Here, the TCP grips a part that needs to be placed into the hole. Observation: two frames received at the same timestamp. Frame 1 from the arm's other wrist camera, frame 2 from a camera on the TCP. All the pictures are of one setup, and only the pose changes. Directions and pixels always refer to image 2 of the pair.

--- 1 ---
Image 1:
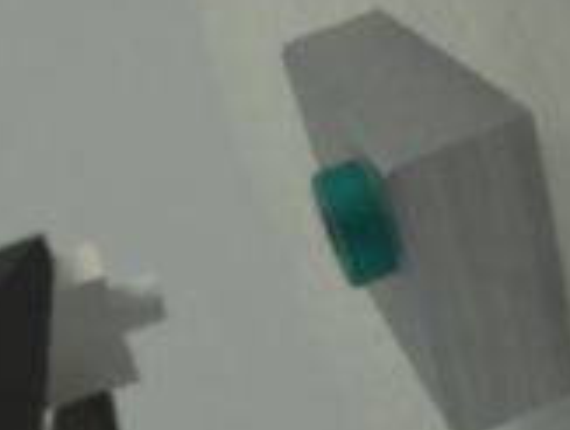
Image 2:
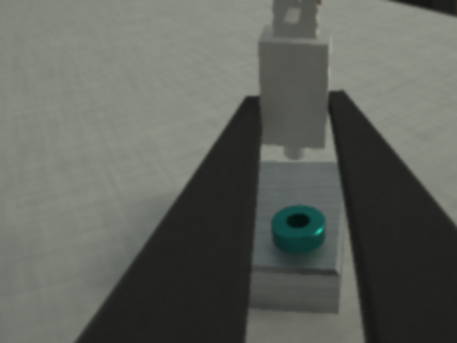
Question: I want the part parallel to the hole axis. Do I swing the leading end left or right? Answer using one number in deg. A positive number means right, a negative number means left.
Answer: 3
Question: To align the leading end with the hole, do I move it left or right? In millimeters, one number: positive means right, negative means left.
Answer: 0.0
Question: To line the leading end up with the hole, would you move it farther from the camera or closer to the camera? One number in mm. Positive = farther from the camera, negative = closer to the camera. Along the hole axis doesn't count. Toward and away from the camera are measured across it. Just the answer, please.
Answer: 0.0
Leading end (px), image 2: (294, 153)
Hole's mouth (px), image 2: (298, 220)
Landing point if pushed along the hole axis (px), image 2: (298, 220)

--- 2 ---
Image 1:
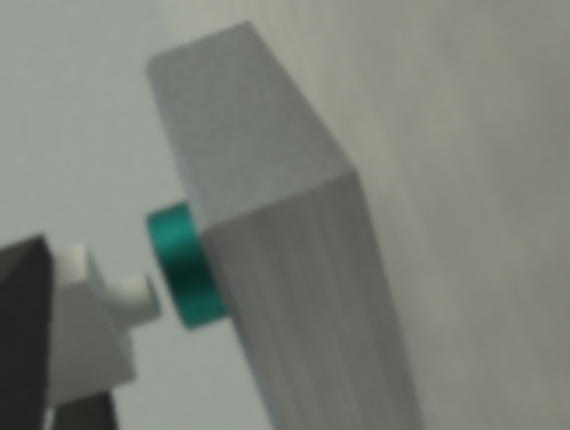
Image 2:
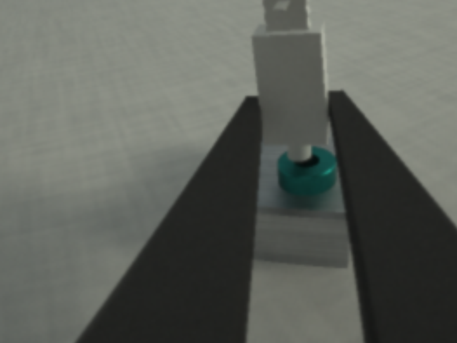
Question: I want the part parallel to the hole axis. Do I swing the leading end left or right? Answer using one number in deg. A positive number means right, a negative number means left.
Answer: -2
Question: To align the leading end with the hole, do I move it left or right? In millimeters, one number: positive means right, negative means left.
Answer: 1.8
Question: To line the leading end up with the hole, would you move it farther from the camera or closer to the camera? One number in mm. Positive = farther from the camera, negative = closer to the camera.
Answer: 0.9
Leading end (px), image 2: (299, 155)
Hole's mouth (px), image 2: (306, 160)
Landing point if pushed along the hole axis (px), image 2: (299, 162)

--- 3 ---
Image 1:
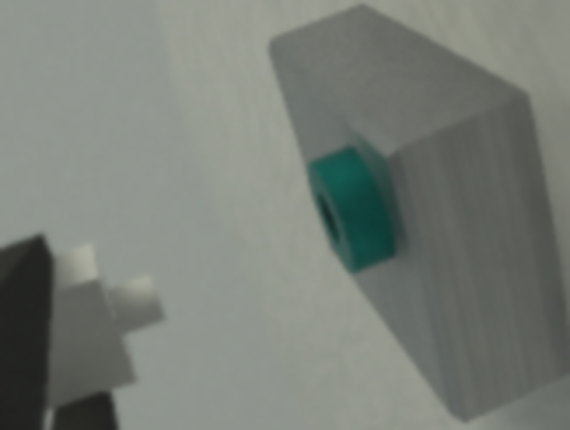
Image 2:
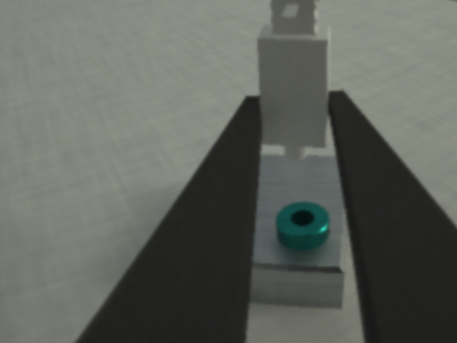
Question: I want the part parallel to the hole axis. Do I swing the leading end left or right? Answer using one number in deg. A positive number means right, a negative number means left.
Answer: 2
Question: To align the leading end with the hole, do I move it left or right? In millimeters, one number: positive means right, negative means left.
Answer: 1.1
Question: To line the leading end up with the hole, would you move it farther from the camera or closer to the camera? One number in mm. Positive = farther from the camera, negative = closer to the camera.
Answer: 1.2
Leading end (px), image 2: (295, 154)
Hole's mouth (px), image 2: (302, 217)
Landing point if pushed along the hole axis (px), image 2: (298, 220)

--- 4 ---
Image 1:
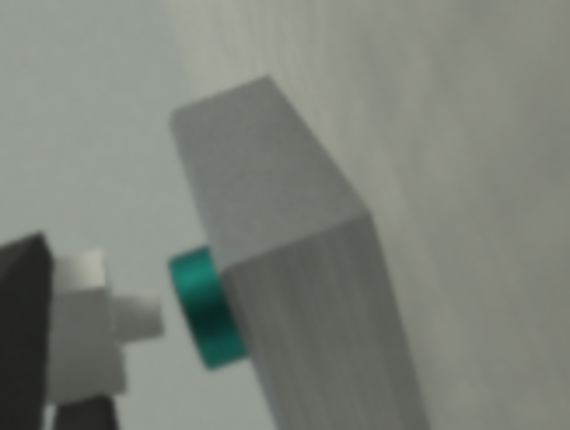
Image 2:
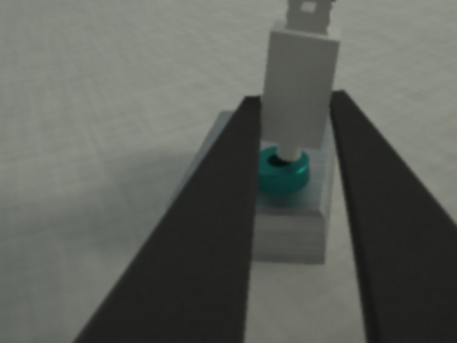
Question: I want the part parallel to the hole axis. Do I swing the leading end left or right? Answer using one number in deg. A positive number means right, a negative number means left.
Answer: 10
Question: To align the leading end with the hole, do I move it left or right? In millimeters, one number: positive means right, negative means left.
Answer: -2.5
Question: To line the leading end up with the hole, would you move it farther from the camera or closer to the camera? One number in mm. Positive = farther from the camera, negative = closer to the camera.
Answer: 2.3
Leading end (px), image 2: (288, 154)
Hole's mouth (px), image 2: (279, 159)
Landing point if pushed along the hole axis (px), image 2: (289, 163)

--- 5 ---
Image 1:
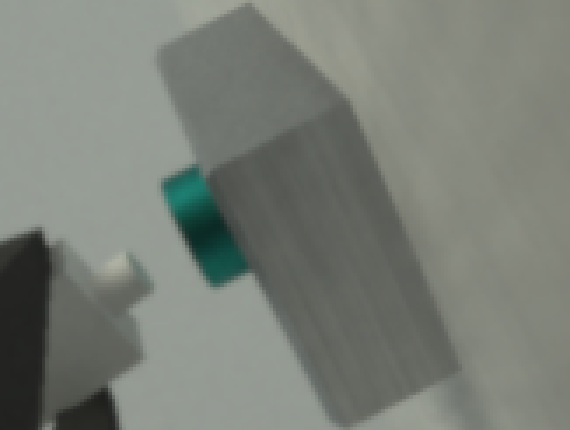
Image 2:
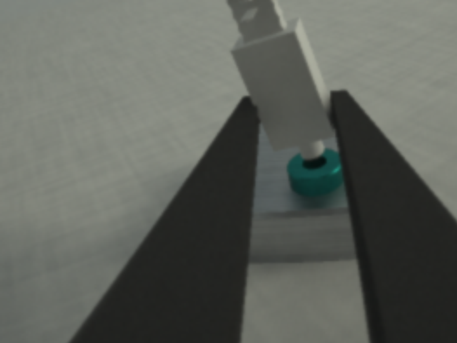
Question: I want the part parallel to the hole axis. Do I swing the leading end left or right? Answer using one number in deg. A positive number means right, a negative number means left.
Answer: -10
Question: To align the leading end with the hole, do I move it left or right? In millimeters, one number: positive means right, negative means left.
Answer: -0.1
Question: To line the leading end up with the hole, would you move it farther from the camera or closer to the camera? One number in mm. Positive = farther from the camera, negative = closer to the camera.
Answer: 5.6
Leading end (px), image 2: (313, 152)
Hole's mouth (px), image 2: (314, 162)
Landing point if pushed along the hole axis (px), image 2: (316, 173)
